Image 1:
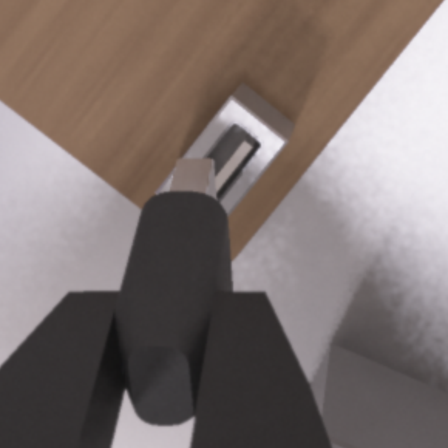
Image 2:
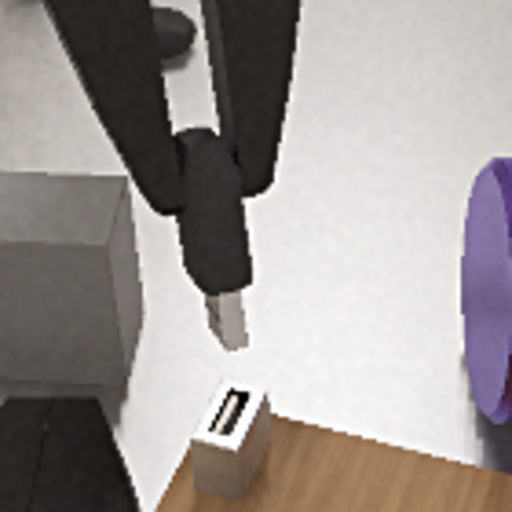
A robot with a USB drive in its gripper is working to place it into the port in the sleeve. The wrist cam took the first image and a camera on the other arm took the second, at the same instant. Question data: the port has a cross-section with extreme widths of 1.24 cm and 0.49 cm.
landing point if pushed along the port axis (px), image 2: (232,408)
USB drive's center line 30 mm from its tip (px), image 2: (203,178)
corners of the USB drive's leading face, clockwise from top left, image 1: (176,157), (213,157), (220,241), (184,241)
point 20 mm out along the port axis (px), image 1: (202,196)
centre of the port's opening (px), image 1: (221,167)
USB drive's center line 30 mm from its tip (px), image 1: (169,343)
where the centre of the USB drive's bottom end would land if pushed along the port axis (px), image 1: (216,172)
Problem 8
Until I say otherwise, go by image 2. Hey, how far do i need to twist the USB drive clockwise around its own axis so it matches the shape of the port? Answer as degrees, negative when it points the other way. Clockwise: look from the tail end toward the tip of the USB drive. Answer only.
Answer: 39
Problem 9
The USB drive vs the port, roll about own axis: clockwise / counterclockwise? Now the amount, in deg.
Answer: counterclockwise, 39°
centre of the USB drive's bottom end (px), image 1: (198,200)
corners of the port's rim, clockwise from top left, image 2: (230,387), (253,393), (230,437), (206,431)
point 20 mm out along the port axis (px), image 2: (226,337)
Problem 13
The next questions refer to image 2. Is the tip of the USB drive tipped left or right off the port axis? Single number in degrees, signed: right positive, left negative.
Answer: 6
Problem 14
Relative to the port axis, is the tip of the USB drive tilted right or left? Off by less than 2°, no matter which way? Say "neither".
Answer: right
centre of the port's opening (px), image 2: (230,412)
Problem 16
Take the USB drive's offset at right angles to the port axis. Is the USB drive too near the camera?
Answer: No
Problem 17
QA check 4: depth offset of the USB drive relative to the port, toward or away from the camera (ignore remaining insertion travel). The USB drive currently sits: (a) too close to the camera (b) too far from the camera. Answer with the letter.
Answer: b
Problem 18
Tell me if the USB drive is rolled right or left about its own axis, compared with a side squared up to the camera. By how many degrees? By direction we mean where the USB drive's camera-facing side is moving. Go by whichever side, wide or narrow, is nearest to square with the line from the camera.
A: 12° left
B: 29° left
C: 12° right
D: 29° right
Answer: C
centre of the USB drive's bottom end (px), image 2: (228,337)
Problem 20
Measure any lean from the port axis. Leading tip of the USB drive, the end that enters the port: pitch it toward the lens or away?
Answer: Away
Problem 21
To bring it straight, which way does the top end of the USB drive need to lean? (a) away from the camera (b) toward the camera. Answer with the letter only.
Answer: b
